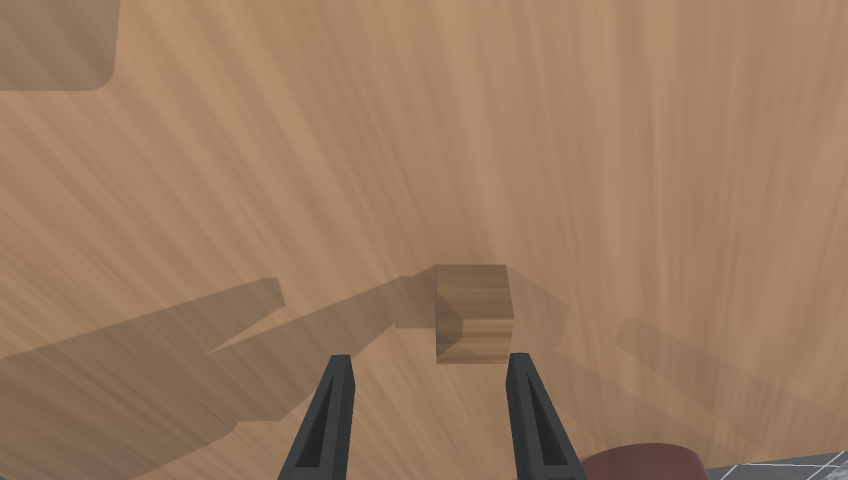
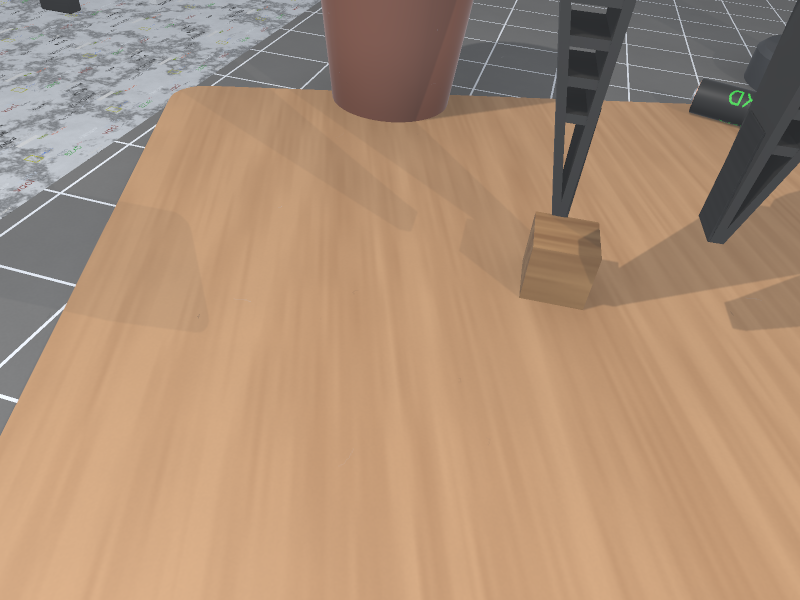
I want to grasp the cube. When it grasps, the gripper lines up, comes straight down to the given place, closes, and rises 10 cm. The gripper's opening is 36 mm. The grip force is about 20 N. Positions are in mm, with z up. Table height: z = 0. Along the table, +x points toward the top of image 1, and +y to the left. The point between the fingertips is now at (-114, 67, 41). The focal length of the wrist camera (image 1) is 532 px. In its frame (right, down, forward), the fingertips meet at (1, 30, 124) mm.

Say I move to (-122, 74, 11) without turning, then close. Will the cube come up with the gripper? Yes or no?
No

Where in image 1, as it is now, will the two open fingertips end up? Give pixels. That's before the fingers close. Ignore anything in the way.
(338, 294) and (465, 293)
